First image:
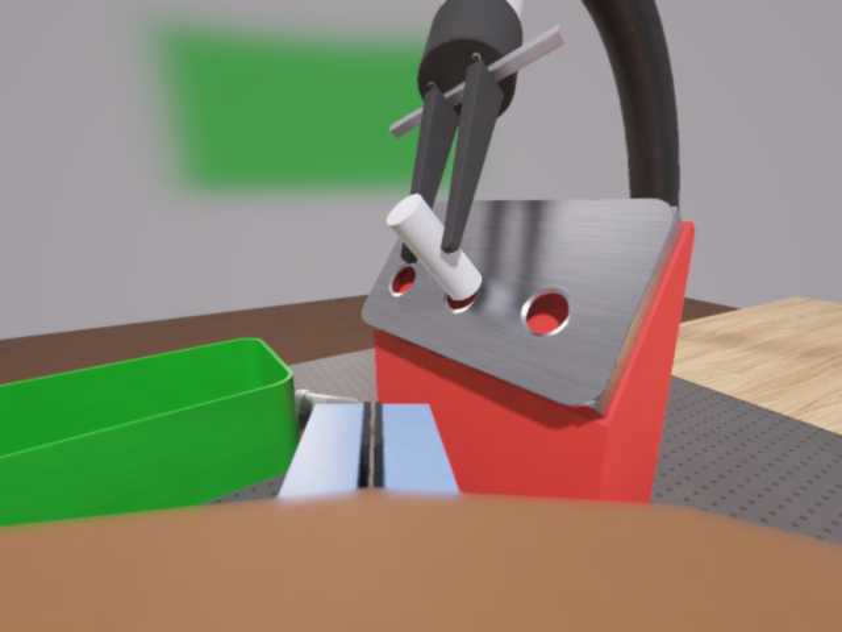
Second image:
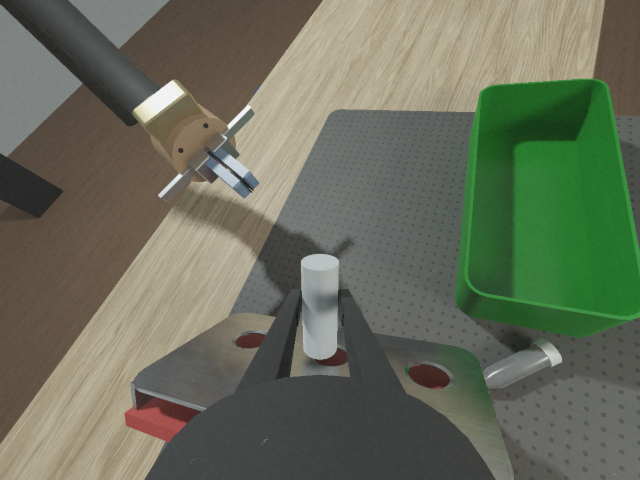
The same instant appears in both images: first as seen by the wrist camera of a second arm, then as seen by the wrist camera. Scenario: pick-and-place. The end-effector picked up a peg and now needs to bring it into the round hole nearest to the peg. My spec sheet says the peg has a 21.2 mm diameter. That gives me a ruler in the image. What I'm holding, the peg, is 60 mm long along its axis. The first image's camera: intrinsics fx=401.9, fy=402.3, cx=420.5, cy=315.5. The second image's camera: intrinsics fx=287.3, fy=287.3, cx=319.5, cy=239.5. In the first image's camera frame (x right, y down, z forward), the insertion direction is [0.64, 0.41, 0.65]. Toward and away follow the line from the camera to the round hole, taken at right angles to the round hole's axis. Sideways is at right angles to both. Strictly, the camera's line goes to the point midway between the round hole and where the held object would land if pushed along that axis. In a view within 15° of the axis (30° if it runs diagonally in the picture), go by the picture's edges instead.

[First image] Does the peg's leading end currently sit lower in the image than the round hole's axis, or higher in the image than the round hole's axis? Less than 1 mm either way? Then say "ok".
Higher
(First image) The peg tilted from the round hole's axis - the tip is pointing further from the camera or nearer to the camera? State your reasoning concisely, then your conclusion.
Tip at x=465, y=285
50 mm back along its center line: x=414, y=223
If it were straight, that would be at x=408, y=239
The difference has a component of 7.2 px further from the camera
At about 1.09 px/mm, that's 7.2 / 1.09 = 6.6 mm
Its tail end leans asin(6.6 / 50) = 8° that way, so its tip points nearer to the camera
Answer: Nearer
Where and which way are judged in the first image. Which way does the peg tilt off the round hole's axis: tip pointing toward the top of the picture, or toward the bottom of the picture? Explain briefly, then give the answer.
Tip at x=465, y=285
50 mm back along its center line: x=414, y=223
If it were straight, that would be at x=408, y=239
The difference has a component of 16.8 px toward the top of the picture
At about 2.01 px/mm, that's 16.8 / 2.01 = 8.4 mm
Its tail end leans asin(8.4 / 50) = 10° that way, so its tip points toward the bottom of the picture
Answer: Down
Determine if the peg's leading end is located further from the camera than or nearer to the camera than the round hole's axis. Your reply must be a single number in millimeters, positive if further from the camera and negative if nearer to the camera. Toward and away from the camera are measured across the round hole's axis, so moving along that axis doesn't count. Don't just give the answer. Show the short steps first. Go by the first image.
The first image: tip at x=465, y=285, round hole at x=461, y=292
The second image: tip at x=320, y=346, round hole at x=330, y=354
Let g be the gap along the axis, d the offset away from the first image's camera, and s the offset downward in the first image
s ≈ -4.5 mm
In the first image it looks 0.5 mm out along the axis: 0.73 g + 0.69 d + 0.01 s = 0.5
In the second image it looks 4.3 mm out along the axis: 0.86 g - 0.3 d + 0.41 s = 4.3
Solving: g = 5.4 mm, d = -4.9 mm
Answer: -4.9
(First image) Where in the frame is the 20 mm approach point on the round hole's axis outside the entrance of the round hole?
x=441, y=276
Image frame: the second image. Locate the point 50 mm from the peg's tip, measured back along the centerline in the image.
x=319, y=276
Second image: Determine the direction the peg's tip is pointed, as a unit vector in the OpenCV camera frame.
[0.00, 0.93, 0.36]
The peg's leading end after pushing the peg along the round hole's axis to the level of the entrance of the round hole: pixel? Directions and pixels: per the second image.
x=320, y=354
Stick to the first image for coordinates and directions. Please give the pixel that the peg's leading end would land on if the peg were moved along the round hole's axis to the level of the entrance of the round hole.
x=470, y=290
